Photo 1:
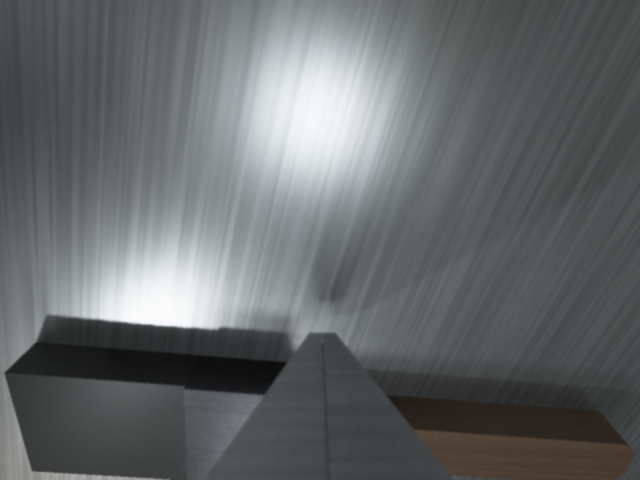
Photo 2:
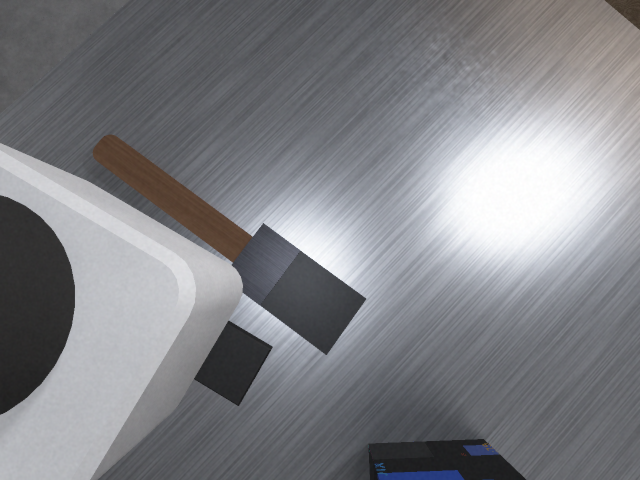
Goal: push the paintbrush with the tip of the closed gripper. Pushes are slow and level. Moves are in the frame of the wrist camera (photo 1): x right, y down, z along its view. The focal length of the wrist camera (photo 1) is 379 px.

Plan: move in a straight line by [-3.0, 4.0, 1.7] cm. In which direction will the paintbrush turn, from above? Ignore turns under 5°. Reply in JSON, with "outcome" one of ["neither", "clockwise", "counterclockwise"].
{"outcome": "counterclockwise"}

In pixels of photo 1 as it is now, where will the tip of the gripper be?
[223, 458]
